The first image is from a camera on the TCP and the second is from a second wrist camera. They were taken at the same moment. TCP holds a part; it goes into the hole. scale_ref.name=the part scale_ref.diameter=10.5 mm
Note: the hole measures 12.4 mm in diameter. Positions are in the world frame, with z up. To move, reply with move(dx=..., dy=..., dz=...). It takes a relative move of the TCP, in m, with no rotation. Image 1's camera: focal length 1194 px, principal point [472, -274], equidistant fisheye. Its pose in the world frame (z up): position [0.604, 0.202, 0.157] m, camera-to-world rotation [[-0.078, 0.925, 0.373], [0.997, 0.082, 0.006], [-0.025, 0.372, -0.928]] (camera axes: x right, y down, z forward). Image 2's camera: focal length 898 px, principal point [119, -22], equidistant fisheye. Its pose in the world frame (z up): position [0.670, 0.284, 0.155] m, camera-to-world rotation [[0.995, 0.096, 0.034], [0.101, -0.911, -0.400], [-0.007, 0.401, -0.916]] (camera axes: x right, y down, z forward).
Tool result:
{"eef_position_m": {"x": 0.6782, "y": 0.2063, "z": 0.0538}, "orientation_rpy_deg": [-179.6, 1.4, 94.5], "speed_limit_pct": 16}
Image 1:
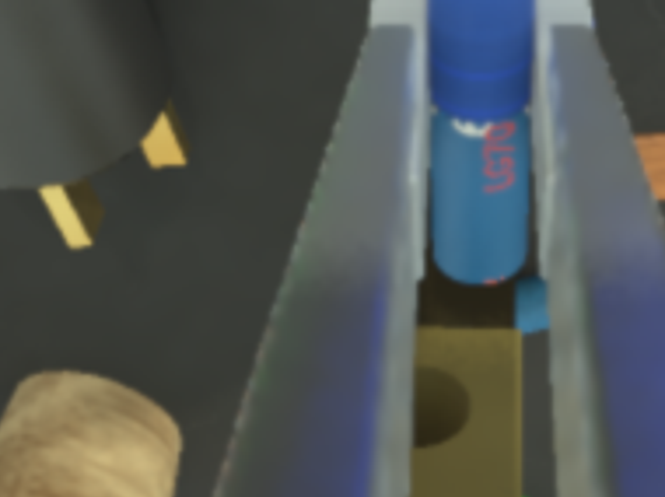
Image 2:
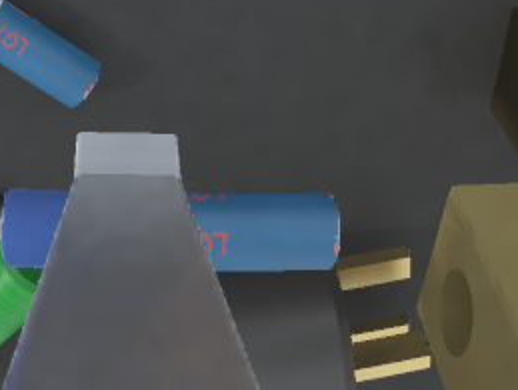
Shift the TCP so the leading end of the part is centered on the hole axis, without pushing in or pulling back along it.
move(dx=0.0005, dy=-0.0069, dz=0.0102)

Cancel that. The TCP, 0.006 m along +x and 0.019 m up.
move(dx=0.0060, dy=0.0000, dz=0.0190)
